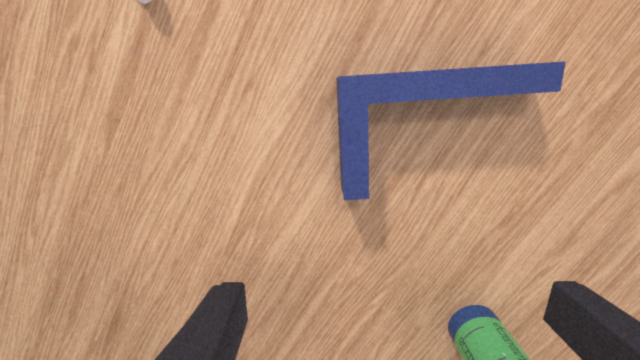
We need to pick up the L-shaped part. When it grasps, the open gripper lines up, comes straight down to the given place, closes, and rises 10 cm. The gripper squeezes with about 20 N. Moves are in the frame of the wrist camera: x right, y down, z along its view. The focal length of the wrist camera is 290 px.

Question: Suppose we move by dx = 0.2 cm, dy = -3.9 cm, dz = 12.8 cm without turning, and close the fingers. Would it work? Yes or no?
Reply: Yes
